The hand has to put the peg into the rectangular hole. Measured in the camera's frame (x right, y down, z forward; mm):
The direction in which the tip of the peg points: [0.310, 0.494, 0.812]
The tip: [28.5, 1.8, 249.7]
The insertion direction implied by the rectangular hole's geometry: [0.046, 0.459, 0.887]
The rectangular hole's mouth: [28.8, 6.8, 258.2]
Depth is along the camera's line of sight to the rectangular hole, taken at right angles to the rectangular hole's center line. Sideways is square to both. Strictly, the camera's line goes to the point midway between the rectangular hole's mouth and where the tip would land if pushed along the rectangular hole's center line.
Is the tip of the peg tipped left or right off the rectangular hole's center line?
Right
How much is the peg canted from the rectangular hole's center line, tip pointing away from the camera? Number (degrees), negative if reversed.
-1
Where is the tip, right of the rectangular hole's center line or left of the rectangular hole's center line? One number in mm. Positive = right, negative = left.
+0.1
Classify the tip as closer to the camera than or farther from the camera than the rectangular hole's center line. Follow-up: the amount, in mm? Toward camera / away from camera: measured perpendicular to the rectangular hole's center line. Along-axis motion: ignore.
Farther, 0.6 mm
